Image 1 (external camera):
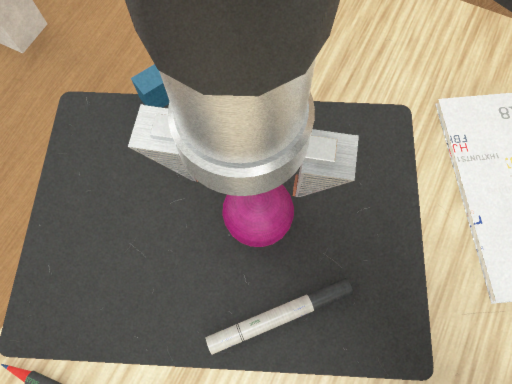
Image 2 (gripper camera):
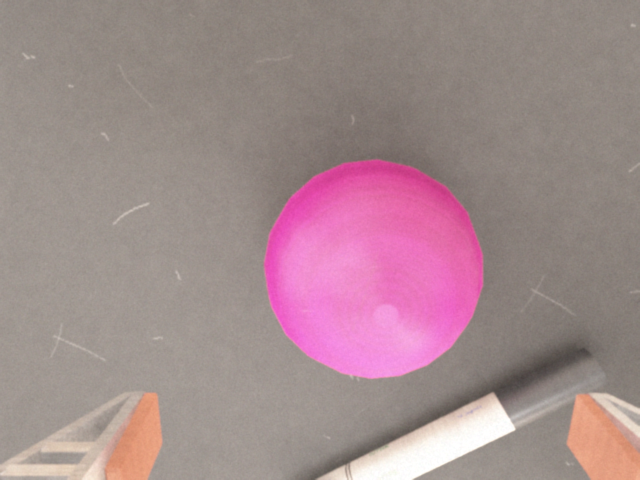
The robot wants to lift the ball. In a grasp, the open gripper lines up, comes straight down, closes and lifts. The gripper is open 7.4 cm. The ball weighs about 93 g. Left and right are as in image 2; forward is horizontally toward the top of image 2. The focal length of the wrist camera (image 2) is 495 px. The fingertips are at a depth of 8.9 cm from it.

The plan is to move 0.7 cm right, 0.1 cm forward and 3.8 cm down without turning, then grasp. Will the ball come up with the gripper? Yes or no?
No

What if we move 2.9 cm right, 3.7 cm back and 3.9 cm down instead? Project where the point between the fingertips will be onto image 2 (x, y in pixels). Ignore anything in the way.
[451, 438]
